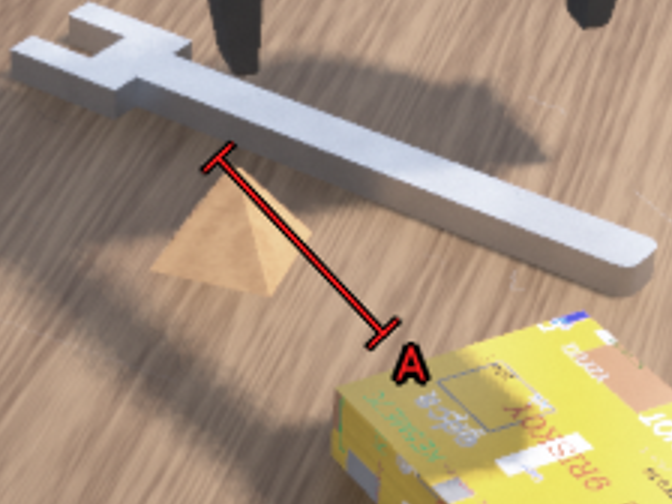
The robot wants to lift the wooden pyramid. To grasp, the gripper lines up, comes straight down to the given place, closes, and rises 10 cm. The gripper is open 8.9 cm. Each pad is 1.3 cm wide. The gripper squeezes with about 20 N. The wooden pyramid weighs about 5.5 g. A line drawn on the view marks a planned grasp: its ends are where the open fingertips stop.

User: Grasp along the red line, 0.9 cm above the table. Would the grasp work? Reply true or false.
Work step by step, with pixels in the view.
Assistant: Open fingertips: (218, 157) and (383, 333)
Way in: clear.
The fingers overlap it by 1.3 cm from their tips.
They meet a corner or a slope.
That's too steep for friction to hold.
Answer: false
